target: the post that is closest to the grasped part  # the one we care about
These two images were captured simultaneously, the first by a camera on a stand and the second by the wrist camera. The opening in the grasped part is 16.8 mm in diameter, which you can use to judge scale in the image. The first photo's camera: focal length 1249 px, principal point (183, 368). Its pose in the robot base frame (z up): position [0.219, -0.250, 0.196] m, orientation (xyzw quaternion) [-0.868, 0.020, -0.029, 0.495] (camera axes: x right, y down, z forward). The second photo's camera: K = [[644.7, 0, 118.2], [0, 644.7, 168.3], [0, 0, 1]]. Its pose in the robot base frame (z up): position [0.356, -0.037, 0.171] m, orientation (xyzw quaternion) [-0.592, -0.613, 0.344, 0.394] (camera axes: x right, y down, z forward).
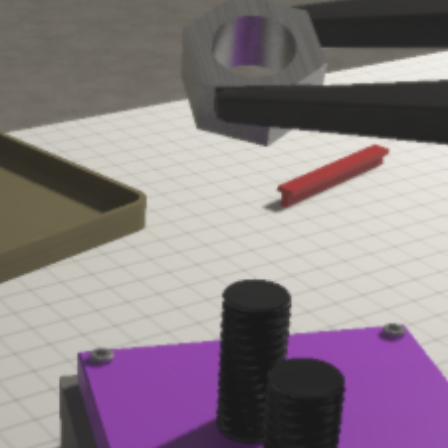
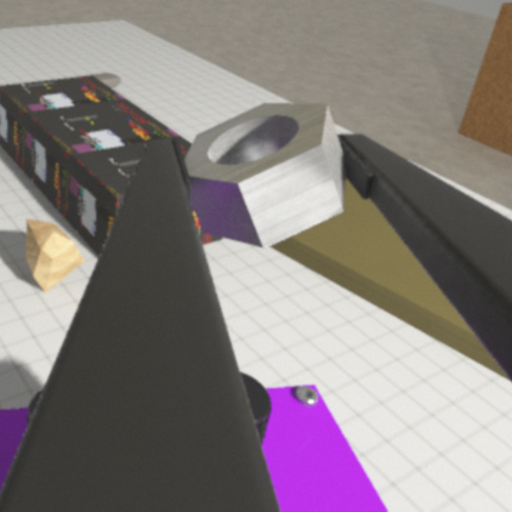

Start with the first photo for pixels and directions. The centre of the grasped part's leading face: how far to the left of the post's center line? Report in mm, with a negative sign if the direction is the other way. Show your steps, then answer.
Bottom at (249, 94), post at (257, 293)
Gap along the axis ≈ 45.4 mm
Pushed straight on, it lands at (237, 291)
Its miss has a component of 19.7 px to the left
Scale that way ≈ 4.46 px/mm
Offset = 19.7 / 4.46 = 4.4 mm
Answer: 4.4

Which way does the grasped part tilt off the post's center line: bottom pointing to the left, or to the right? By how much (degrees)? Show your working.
Bottom at (249, 94)
10 mm back along its center line: (252, 59)
If it were straight, that would be at (252, 46)
The difference has a component of 1.3 px to the right
At about 4.99 px/mm, that's 1.3 / 4.99 = 0.3 mm
Its tail end leans asin(0.3 / 10) = 2° that way, so its bottom points to the left
Answer: 2° left

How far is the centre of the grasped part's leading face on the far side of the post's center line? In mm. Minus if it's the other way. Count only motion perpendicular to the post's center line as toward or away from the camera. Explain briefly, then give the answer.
The first photo: bottom at (249, 94), post at (257, 293)
The second photo: bottom at (275, 200), post at (235, 394)
Let g be the gap along the axis, d the offset away from the first photo's camera, and s the offset to the right in the first photo
s ≈ -4.4 mm
In the first photo it looks 40.7 mm out along the axis: 0.89 g + 0.45 d = 40.7
In the second photo it looks -0.3 mm across the axis (right is positive): 0.98 d + 0.19 s = -0.3
Solving: g = 45.5 mm, d = 0.5 mm
Answer: 0.5

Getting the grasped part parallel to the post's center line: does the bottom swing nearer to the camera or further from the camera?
nearer
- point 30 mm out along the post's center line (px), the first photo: (266, 167)
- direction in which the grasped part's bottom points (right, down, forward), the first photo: [-0.02, 0.52, 0.85]
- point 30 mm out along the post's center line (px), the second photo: (260, 280)
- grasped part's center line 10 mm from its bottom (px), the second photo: (258, 155)
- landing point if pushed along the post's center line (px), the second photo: (237, 379)

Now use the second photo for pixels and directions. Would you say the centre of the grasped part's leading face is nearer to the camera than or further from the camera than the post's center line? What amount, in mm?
4.4 mm further
